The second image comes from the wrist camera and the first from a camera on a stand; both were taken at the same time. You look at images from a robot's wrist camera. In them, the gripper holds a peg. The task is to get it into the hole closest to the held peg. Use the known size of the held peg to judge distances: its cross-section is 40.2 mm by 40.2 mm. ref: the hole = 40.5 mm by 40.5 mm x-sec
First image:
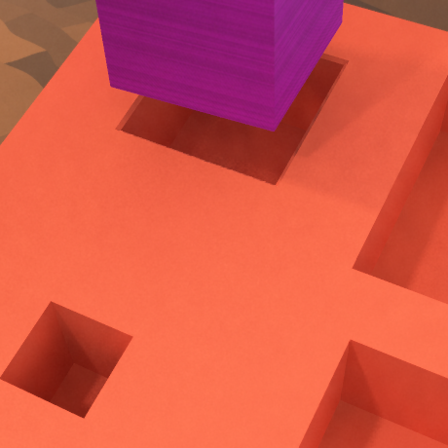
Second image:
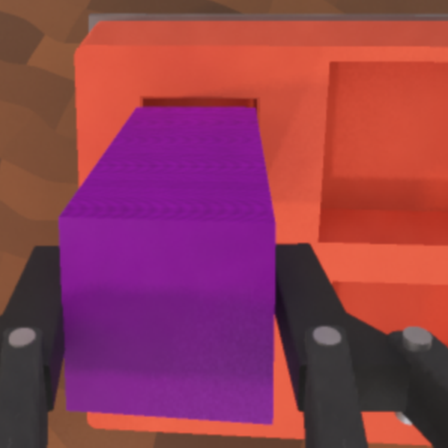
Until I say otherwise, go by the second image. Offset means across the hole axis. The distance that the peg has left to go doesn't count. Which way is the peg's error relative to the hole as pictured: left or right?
Left
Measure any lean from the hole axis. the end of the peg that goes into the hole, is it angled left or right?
right
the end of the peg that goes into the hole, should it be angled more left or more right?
left
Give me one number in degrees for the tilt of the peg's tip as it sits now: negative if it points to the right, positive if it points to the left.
-3°
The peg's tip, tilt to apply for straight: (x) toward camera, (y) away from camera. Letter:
x
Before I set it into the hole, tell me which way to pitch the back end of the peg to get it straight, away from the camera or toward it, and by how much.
Away from the camera by 6°
